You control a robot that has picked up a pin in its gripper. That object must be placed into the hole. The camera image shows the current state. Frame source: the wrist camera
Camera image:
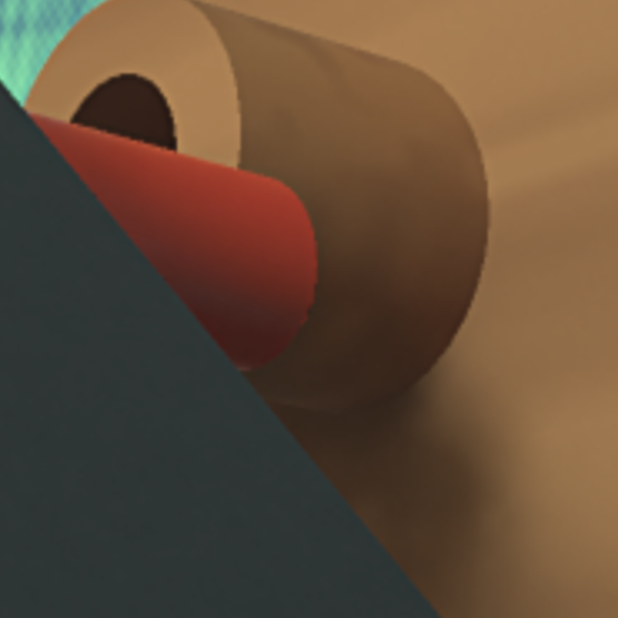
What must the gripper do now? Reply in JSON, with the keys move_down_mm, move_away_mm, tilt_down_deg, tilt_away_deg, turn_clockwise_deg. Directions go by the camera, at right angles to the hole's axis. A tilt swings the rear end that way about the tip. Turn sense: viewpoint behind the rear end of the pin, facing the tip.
{"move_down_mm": -2.5, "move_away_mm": 10.1, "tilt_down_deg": 0, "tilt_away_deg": 0, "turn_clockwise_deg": 0}

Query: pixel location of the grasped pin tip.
[257, 275]

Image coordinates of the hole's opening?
[112, 168]

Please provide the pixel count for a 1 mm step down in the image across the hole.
24.4

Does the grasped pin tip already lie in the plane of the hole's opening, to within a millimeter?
yes

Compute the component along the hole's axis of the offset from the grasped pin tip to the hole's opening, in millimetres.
0.2 mm

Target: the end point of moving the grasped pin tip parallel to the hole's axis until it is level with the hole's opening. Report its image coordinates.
[261, 276]
